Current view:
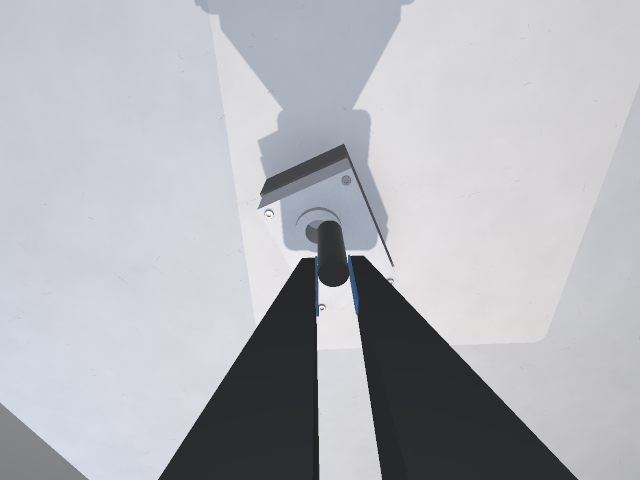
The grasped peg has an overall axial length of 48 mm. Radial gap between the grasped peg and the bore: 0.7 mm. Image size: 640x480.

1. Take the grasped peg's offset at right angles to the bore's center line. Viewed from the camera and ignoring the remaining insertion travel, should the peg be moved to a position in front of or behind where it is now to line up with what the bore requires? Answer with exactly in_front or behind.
behind
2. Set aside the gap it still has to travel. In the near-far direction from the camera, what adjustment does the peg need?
Move it farther from the camera.
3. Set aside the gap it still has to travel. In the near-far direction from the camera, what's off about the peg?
It's too near the camera.
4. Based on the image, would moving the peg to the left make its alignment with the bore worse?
No
